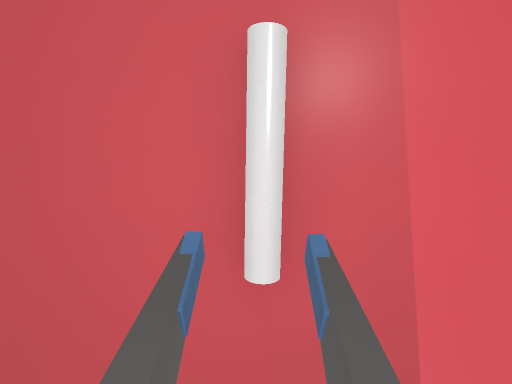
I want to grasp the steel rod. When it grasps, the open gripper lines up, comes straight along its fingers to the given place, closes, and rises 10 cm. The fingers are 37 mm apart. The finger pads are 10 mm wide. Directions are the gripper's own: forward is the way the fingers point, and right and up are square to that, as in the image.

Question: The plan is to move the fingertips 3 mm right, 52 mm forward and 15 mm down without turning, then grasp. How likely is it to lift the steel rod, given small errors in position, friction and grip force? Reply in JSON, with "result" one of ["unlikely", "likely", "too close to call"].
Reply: {"result": "too close to call"}

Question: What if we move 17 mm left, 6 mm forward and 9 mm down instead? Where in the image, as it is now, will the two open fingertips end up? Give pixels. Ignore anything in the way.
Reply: (166, 250) and (259, 252)

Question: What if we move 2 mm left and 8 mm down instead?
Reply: (199, 259) and (297, 261)

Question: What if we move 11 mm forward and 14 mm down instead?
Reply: (210, 251) and (298, 253)
